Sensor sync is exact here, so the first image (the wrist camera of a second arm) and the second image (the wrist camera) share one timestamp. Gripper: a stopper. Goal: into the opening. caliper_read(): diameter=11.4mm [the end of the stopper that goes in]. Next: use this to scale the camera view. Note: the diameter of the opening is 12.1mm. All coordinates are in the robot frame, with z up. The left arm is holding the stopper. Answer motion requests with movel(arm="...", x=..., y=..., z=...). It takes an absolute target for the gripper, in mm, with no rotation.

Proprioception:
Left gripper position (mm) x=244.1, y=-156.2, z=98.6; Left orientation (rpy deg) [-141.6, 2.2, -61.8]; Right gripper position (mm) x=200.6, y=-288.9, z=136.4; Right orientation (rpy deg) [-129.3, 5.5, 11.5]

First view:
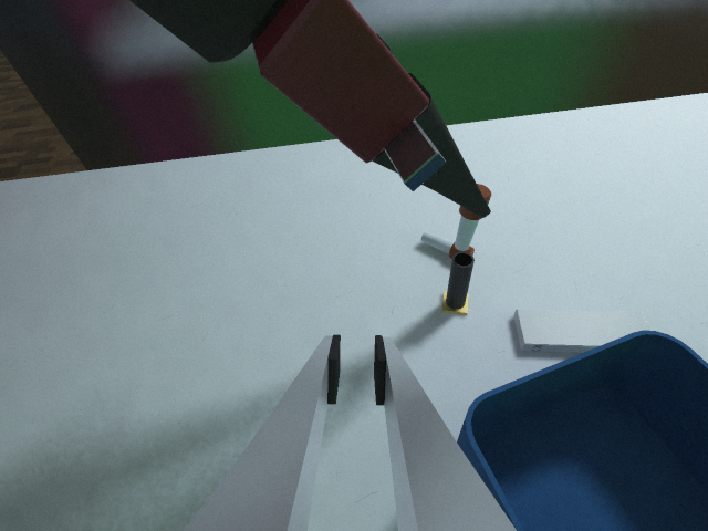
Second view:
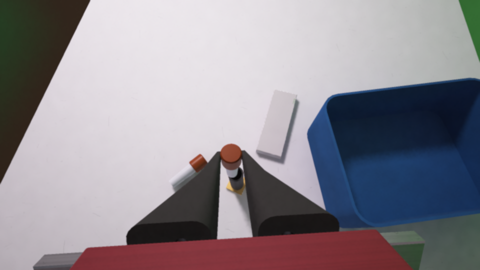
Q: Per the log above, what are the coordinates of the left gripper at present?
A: x=244.1, y=-156.2, z=98.6
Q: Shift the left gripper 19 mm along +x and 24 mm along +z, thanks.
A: movel(arm="left", x=263.1, y=-156.2, z=122.6)
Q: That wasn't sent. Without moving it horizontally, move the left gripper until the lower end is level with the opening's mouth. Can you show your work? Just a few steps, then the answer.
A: Now at x=244.1, y=-156.2, z=98.6
Move by x=0.0, y=0.0, z=-11.0
x: 244.1 + 0.0 = 244.1
y: -156.2 + 0.0 = -156.2
z: 98.6 - 11.0 = 87.6
Final answer: movel(arm="left", x=244.1, y=-156.2, z=87.6)
